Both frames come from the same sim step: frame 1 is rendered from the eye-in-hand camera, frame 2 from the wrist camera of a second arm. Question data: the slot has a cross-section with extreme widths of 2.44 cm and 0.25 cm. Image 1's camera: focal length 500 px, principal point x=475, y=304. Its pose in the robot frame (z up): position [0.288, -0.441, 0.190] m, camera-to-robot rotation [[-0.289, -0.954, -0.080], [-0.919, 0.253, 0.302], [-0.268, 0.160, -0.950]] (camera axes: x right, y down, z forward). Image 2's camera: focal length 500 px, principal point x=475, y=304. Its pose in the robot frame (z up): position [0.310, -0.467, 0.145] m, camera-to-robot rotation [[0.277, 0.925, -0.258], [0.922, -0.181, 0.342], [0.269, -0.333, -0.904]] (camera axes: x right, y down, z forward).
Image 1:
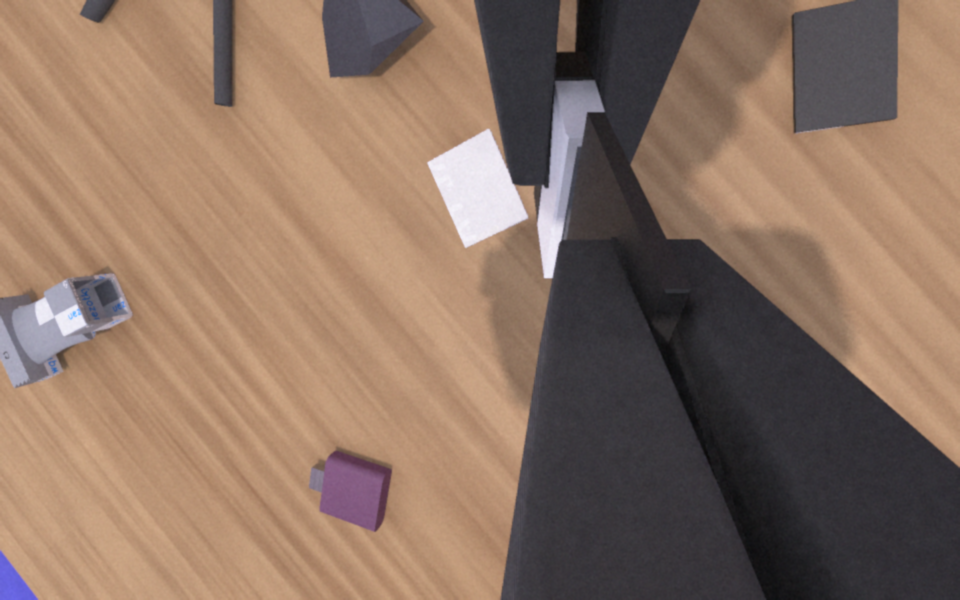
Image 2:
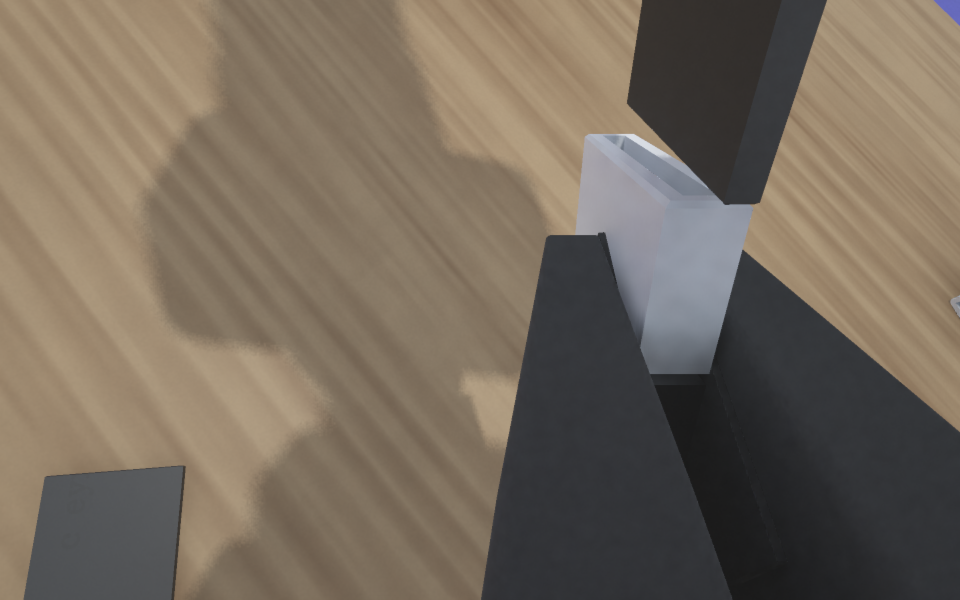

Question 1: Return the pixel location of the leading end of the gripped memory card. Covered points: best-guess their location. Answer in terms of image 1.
x=580, y=197
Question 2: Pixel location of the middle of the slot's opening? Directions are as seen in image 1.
x=573, y=217
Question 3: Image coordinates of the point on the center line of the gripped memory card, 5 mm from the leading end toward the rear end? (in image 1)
x=587, y=218
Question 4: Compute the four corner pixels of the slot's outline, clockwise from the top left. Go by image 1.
x=577, y=146, x=596, y=146, x=570, y=272, x=555, y=272
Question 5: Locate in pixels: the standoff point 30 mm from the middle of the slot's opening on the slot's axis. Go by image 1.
x=608, y=397
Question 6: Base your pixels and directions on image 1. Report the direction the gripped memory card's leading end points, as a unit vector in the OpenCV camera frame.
[-0.02, -0.70, 0.72]
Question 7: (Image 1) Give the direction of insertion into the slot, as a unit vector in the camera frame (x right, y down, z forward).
[-0.01, -0.78, 0.63]
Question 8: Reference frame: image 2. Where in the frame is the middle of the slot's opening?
x=647, y=158
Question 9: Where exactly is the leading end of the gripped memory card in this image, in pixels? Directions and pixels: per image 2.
x=675, y=143
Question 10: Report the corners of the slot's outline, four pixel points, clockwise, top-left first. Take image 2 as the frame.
x=602, y=135, x=625, y=135, x=718, y=195, x=682, y=195
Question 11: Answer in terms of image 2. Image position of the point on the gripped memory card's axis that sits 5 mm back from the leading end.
x=690, y=73
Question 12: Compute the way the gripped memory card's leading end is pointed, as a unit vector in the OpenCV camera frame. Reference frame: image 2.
[0.01, 0.82, 0.57]
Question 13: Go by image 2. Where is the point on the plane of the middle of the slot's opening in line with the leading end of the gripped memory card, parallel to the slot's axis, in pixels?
x=670, y=173
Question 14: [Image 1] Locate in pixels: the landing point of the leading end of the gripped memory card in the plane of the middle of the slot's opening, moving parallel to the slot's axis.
x=578, y=186
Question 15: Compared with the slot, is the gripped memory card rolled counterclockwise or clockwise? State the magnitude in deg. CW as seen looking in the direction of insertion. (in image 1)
1° clockwise
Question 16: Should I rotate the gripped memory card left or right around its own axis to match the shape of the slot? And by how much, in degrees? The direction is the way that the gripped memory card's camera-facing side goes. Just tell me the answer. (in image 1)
1° left
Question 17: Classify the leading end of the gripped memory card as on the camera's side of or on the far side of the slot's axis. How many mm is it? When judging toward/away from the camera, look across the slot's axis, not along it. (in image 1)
5.5 mm to the camera's side
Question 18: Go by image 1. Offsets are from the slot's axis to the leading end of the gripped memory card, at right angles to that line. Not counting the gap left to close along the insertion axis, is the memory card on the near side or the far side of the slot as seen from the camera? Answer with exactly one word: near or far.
near
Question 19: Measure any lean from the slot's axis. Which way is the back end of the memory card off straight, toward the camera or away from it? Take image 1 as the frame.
Toward the camera, by 6°.
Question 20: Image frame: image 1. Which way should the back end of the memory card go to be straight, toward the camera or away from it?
Away from the camera, by 6°.
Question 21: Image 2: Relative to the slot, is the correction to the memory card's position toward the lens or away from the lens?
Away from the lens
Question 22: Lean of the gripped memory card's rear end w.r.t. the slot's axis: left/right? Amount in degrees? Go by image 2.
2° right
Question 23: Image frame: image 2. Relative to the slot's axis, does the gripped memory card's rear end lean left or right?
right
